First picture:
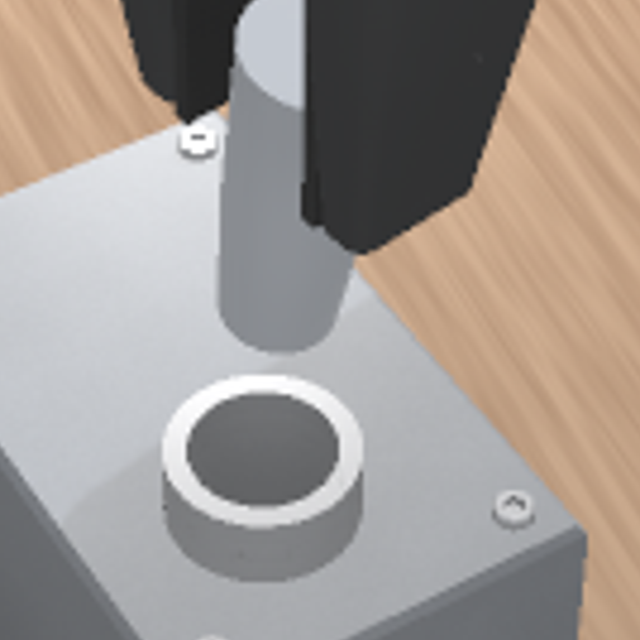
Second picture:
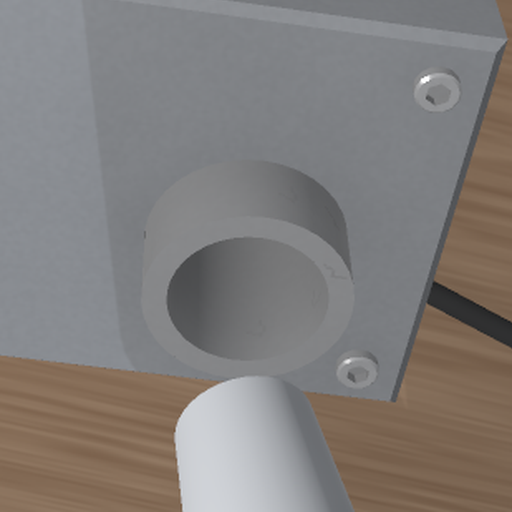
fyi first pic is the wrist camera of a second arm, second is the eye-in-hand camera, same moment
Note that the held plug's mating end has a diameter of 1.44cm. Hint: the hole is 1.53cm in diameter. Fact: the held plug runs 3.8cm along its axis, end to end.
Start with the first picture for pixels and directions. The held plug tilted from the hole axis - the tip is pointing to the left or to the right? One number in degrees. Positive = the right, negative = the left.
-6
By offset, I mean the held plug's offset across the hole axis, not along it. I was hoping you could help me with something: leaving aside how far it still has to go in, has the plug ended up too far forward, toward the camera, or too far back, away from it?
back
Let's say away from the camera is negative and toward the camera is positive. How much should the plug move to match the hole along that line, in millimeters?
+2.1 mm
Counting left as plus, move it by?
1.4 mm
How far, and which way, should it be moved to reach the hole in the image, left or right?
1.4 mm left
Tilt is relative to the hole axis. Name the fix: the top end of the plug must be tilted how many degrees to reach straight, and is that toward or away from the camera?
8 degrees away from the camera
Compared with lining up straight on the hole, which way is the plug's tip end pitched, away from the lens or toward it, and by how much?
Away from the lens, 8°
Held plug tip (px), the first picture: (277,303)
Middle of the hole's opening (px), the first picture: (263,448)
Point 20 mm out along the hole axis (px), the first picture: (262,307)
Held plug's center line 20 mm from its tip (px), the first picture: (300,173)
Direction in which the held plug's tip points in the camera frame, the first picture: [-0.13, 0.64, 0.76]
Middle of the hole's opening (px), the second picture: (247,300)
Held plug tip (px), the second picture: (244,427)
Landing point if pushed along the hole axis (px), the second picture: (240,280)
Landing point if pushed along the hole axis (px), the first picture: (277,432)
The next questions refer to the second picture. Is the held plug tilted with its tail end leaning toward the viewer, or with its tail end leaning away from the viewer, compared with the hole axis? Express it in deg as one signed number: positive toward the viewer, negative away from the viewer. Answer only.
-1
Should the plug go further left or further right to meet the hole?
right
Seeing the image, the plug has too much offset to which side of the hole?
The left
